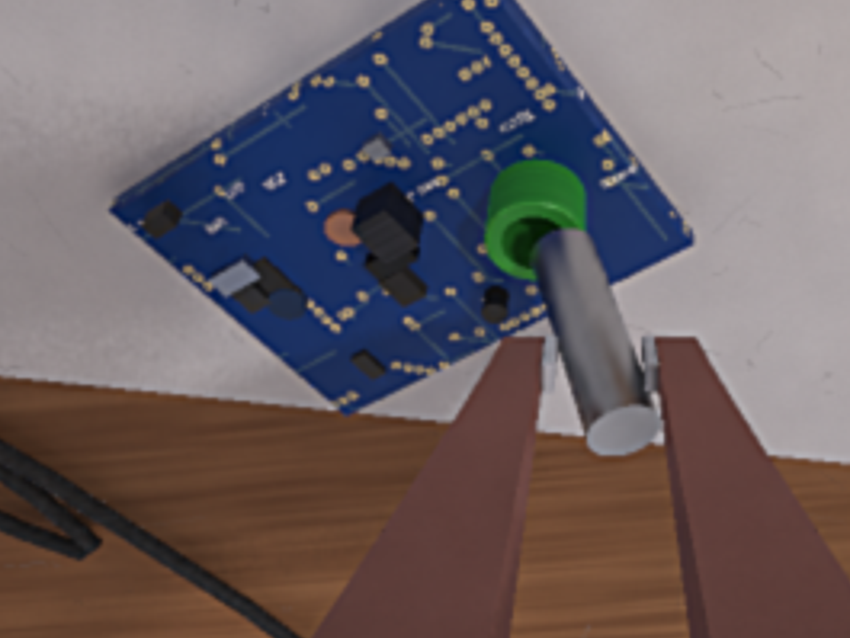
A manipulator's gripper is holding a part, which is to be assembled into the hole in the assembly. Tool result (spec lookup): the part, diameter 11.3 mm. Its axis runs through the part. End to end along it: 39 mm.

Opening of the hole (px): (534, 243)
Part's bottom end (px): (563, 254)
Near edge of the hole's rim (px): (536, 216)
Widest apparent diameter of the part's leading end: 67 px
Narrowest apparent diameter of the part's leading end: 47 px
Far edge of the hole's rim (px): (533, 269)
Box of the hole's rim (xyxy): [500, 216, 568, 269]
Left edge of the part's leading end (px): (530, 258)
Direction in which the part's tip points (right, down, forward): [-0.25, -0.68, 0.69]
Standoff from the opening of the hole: 3.3 mm
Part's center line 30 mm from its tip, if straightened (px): (558, 381)
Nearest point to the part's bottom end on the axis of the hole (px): (534, 255)
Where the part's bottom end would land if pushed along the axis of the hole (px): (563, 241)
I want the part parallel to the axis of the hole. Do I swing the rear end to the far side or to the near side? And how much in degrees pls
Near side, 3.4°
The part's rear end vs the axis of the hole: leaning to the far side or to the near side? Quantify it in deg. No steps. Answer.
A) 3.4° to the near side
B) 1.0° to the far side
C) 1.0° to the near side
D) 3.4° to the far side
D
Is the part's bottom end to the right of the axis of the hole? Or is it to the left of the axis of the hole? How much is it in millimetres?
Right, 4.9 mm
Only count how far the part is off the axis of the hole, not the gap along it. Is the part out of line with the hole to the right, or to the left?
right
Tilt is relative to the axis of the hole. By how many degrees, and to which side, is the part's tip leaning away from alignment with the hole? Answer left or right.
14.9 degrees, left
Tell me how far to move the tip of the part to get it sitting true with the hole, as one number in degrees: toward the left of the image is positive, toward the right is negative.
-14.9°
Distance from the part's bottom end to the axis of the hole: 4.9 mm
